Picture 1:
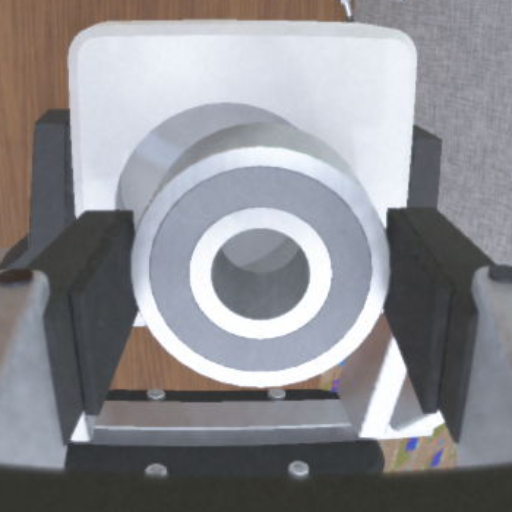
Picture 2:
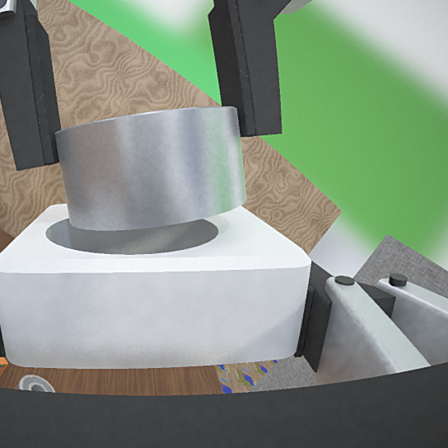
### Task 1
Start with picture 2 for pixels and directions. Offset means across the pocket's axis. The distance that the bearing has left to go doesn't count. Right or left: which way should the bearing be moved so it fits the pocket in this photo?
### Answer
left

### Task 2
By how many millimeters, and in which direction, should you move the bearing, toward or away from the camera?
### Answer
2.3 mm away from the camera

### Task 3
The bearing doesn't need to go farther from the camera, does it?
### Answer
Yes, it does.

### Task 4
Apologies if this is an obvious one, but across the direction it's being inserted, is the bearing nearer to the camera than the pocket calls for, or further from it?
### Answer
nearer

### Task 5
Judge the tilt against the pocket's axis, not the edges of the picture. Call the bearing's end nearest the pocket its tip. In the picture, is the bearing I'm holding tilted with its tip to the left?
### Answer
No

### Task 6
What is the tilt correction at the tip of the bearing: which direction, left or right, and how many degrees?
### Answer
Left, 8°
